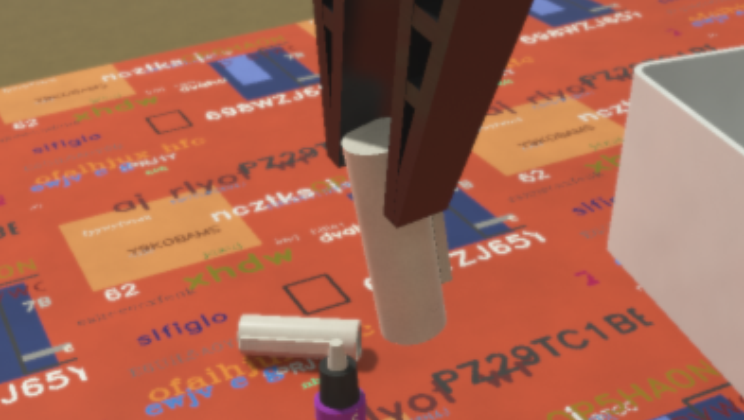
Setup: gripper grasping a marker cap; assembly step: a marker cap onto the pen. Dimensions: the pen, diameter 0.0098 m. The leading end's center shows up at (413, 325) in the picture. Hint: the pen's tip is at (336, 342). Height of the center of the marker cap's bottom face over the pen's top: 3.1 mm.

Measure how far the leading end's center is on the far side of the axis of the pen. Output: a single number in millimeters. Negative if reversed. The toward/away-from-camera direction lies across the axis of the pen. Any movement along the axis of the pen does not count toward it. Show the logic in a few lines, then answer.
Leading end at (413, 325), pen at (336, 342)
Gap along the axis ≈ 3.1 mm
Pushed straight on, it lands at (413, 336)
Its miss has a component of 2.2 px farther from the camera
Scale that way ≈ 2.5 px/mm
Offset = 2.2 / 2.5 = 0.9 mm
Answer: 0.9
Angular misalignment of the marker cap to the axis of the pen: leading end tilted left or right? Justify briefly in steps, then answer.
Leading end at (413, 325)
30 mm back along its center line: (392, 205)
If it were straight, that would be at (413, 201)
The difference has a component of 21.3 px left
At about 4.9 px/mm, that's 21.3 / 4.9 = 4.3 mm
Its back end leans asin(4.3 / 30) = 8° that way, so its leading end points right
Answer: right
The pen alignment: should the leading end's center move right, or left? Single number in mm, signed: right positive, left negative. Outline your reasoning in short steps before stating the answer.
Leading end at (413, 325), pen at (336, 342)
Gap along the axis ≈ 3.1 mm
Pushed straight on, it lands at (413, 336)
Its miss has a component of 77.7 px right
Scale that way ≈ 4.37 px/mm
Offset = 77.7 / 4.37 = 17.8 mm
Answer: -17.8
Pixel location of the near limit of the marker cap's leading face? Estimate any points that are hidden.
(415, 345)
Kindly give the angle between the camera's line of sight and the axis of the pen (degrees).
56
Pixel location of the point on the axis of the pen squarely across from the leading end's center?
(335, 331)
